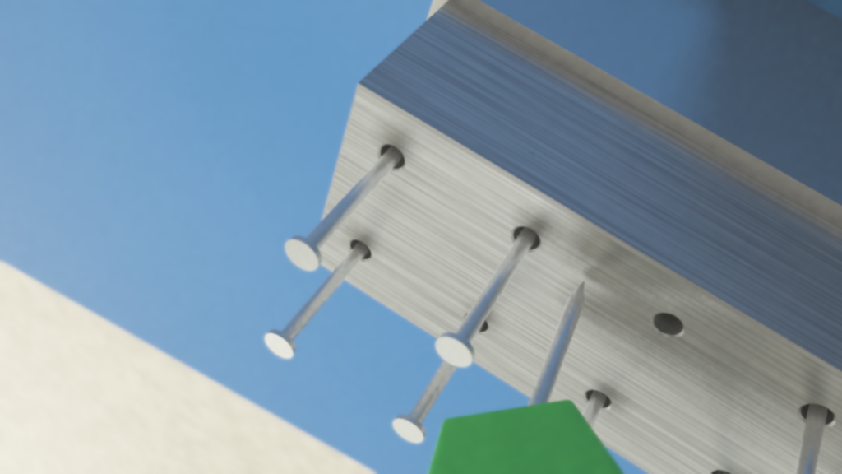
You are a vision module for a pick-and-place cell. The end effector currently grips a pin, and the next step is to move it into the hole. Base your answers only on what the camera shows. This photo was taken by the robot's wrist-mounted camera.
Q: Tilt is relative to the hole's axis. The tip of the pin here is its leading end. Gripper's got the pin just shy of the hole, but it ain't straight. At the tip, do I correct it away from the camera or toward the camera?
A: Away

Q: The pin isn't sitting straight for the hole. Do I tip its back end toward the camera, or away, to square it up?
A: Toward

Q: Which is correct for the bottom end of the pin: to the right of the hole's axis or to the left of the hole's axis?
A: left

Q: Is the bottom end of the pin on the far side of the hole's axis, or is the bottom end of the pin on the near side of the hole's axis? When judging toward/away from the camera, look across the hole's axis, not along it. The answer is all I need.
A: near side

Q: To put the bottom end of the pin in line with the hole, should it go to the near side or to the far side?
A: far side
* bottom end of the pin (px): (583, 282)
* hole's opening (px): (667, 325)
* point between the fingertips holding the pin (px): (513, 446)
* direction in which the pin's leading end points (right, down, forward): [0.39, -0.71, 0.59]
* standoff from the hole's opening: 0.20 cm
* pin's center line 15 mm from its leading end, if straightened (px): (549, 346)
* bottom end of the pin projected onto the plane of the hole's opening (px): (587, 274)
